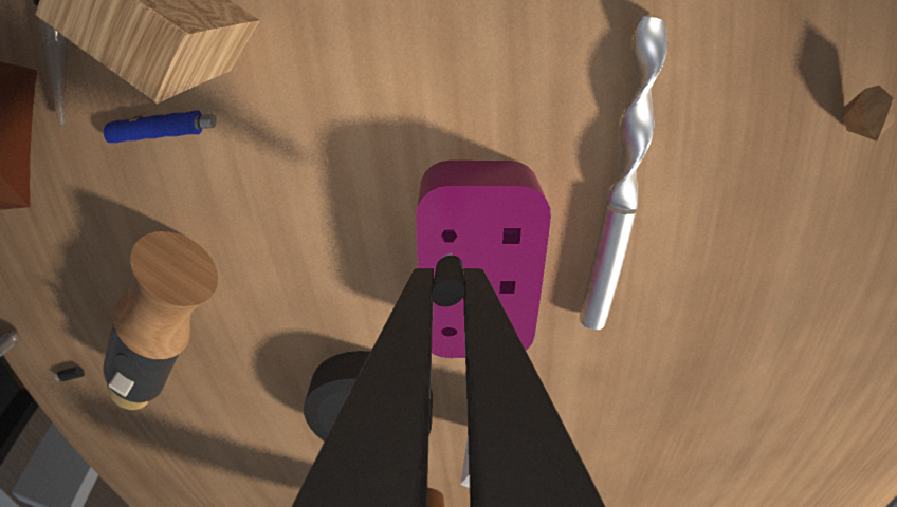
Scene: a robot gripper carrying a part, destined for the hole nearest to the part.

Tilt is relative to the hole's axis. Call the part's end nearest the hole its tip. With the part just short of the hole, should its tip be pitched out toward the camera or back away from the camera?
Out toward the camera

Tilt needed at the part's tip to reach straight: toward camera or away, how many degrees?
Toward, 20°

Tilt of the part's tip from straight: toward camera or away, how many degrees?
Away, 20°

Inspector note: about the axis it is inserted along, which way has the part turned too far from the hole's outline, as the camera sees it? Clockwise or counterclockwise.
counterclockwise

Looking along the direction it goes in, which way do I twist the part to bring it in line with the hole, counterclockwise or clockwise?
Twist it 23° clockwise.

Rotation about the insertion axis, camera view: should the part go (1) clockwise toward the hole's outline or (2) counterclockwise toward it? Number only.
1

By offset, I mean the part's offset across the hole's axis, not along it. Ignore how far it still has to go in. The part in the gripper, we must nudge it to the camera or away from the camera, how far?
To the camera, 1.9 mm.

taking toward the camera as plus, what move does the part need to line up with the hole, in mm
+1.9 mm
